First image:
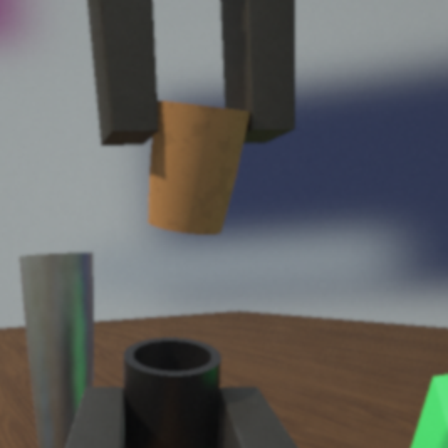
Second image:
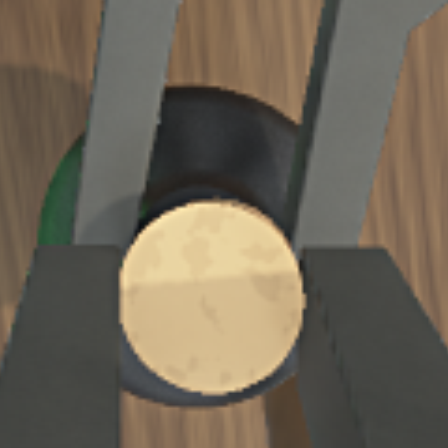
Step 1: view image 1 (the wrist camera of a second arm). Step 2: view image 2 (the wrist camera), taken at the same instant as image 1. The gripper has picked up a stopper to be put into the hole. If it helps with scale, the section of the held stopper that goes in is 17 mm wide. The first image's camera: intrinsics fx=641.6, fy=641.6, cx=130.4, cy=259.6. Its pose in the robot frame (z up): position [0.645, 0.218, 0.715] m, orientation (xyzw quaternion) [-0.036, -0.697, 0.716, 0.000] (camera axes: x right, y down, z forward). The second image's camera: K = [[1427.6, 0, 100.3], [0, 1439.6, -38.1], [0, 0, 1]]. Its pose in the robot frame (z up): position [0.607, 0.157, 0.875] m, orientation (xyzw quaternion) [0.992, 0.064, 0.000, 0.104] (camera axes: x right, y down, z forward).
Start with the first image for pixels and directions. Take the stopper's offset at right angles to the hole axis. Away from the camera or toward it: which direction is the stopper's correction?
Away from the camera.
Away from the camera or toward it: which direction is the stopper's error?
Toward the camera.
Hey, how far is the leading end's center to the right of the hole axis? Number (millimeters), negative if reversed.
2
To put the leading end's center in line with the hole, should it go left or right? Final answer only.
left
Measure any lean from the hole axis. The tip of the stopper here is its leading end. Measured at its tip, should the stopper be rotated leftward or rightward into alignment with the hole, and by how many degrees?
Rightward, 7°
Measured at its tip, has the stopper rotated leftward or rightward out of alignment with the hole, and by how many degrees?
Leftward, 7°
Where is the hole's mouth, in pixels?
(172, 355)
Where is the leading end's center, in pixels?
(184, 226)
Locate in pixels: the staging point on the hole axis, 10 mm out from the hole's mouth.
(172, 311)
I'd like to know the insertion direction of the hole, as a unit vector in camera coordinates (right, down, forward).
[0.00, 0.97, 0.25]
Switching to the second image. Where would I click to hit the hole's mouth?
(210, 282)
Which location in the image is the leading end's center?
(222, 266)
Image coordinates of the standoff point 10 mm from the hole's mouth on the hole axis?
(215, 294)
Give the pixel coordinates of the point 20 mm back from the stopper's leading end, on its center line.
(212, 292)
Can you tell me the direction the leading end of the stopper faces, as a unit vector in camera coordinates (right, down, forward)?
[0.14, 0.08, 0.99]
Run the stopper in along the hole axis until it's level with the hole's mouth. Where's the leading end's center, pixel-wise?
(206, 234)
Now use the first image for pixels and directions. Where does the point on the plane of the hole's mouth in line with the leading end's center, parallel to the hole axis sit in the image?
(181, 366)
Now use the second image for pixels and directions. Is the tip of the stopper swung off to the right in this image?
Yes.
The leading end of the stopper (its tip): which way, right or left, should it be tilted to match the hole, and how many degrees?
Left, 7°
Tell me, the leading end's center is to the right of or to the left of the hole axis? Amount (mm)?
0 mm
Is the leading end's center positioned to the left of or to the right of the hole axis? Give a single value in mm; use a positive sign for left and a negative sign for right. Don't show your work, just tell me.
0
